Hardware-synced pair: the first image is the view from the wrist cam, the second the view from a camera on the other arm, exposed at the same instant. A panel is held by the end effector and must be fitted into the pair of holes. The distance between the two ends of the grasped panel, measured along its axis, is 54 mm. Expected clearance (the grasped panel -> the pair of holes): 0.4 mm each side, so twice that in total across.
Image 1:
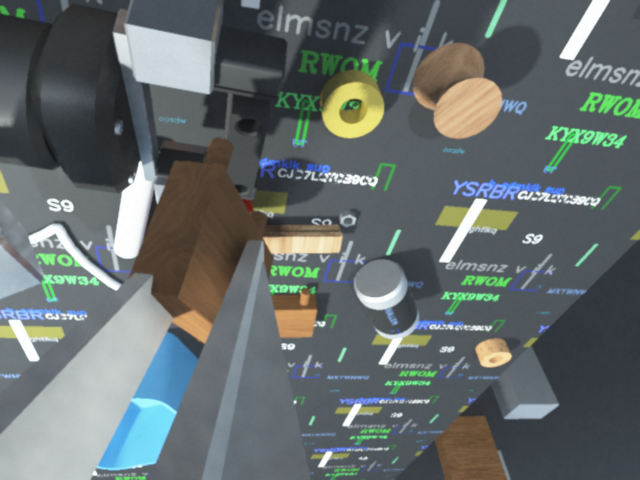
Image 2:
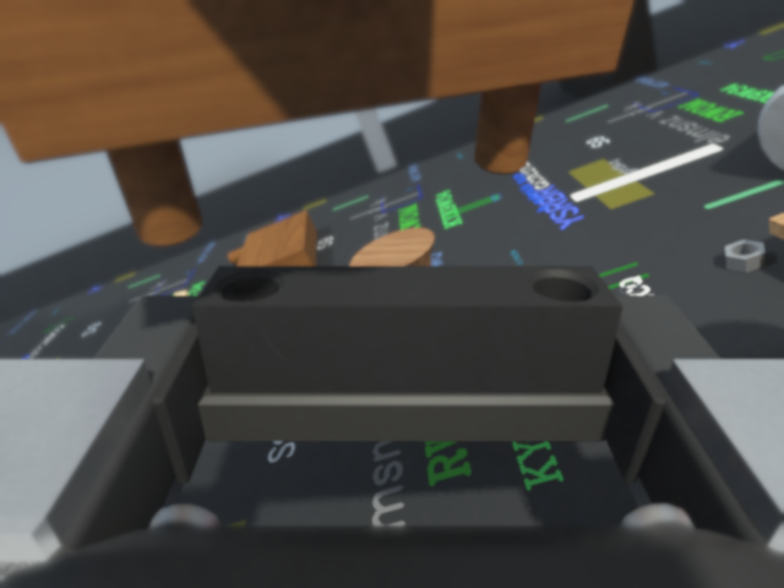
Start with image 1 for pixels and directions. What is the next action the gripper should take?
Tilt the panel's back end 12° right, pivoting on its leading end. Twist it 22° clockwise, as seen from its back end. Shift the panel 8 mm away from the camera. Then push it straight in.
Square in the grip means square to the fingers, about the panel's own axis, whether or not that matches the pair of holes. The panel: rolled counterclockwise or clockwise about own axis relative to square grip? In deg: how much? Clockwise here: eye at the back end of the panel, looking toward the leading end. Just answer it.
counterclockwise, 11°
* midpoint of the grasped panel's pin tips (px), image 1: (243, 183)
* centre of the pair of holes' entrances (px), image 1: (243, 162)
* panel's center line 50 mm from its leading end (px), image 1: (202, 315)
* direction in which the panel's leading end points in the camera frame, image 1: [0.19, -0.88, 0.43]
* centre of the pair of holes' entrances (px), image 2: (406, 284)
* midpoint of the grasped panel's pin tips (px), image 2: (350, 194)
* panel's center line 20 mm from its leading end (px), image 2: (341, 31)
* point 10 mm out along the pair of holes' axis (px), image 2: (407, 219)
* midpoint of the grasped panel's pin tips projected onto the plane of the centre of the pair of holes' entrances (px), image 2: (354, 284)
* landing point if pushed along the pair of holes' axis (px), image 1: (244, 151)
